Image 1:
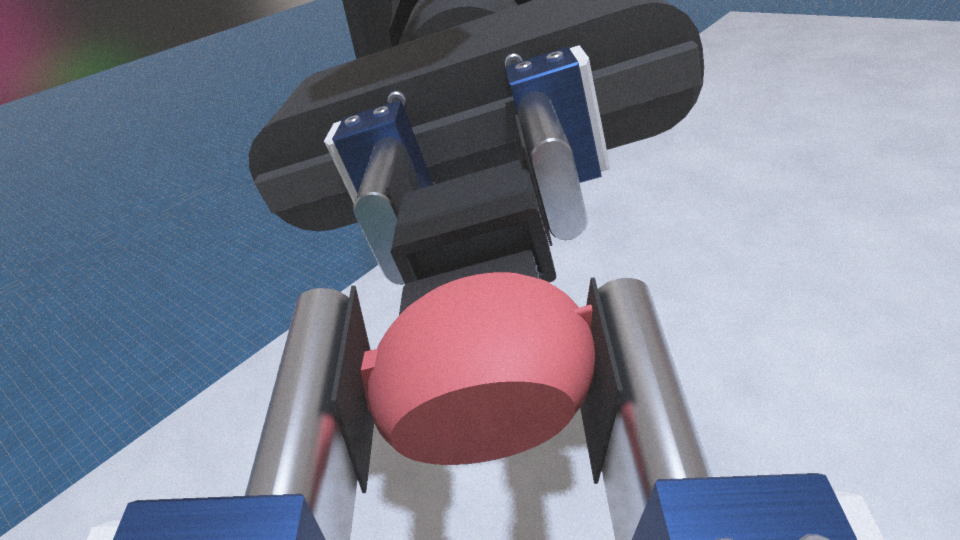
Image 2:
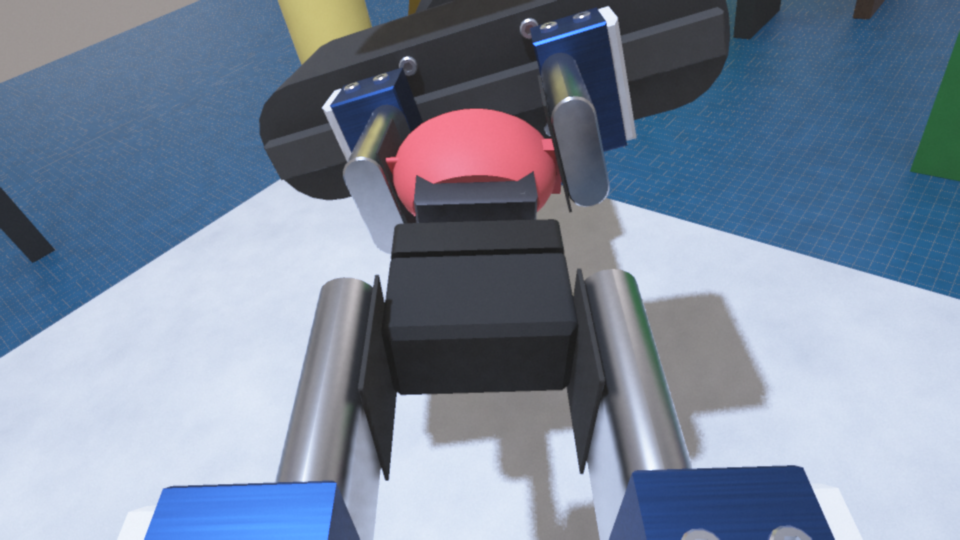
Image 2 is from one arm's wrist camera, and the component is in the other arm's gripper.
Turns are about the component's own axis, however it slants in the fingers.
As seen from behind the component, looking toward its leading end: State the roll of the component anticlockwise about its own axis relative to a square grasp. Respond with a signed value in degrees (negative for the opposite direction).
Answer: 16
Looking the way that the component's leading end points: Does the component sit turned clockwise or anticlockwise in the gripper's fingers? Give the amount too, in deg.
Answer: Anticlockwise, 16 degrees
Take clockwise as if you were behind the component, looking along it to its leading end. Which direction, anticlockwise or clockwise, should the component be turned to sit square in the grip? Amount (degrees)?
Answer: Clockwise, 16 degrees
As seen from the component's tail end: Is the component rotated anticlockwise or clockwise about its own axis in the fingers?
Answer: Anticlockwise
